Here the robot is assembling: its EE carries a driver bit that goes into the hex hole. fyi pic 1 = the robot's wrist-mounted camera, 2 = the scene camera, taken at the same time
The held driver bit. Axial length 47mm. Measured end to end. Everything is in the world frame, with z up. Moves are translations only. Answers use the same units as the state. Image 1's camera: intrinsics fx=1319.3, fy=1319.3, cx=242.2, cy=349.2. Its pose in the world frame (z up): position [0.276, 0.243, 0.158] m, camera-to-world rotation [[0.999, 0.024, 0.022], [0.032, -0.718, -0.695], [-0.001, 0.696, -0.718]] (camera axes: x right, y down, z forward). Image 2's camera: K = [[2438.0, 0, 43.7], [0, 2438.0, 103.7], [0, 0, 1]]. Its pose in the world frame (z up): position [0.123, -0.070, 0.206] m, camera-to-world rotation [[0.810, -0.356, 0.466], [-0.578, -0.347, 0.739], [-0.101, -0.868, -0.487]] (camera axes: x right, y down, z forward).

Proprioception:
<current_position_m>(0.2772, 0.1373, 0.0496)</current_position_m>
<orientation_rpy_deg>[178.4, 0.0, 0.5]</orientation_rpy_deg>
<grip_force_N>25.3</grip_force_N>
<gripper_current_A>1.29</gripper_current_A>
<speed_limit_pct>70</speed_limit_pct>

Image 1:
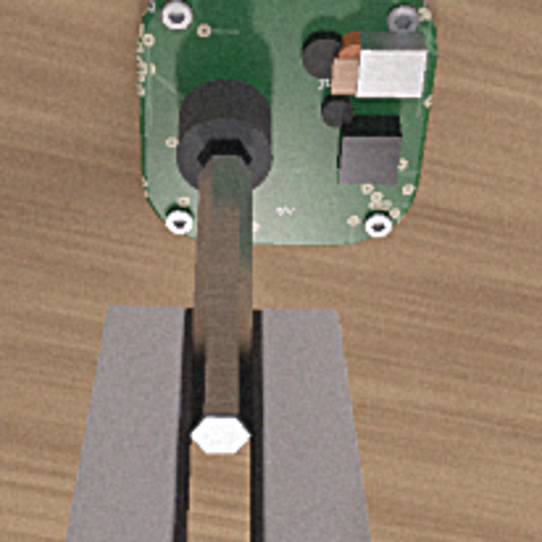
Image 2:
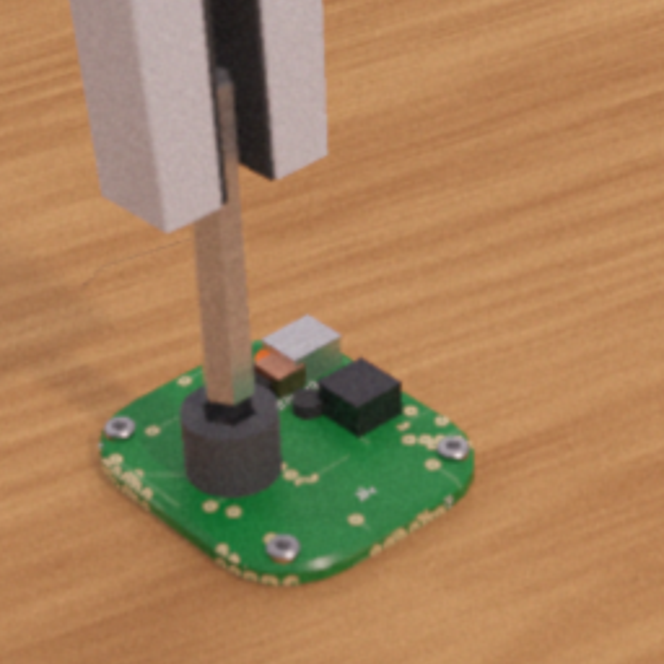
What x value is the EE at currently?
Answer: 0.2772
